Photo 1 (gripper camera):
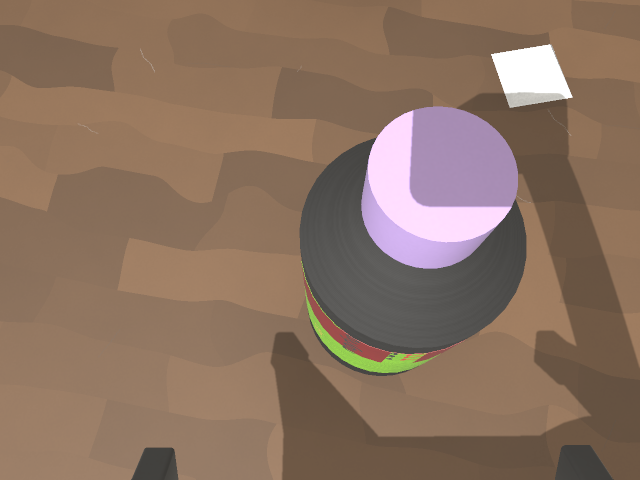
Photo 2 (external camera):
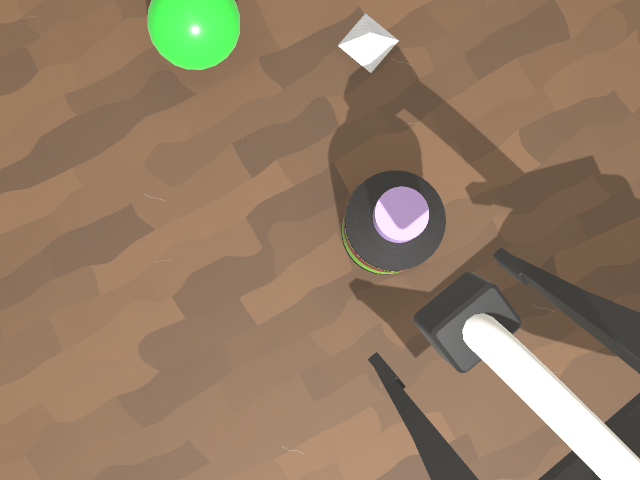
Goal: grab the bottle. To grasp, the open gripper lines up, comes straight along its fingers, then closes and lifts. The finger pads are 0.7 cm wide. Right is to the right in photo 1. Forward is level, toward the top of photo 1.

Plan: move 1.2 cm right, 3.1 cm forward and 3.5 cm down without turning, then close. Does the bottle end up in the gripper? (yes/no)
no

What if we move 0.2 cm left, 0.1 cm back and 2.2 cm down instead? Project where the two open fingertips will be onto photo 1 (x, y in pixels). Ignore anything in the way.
[192, 462] and [515, 460]
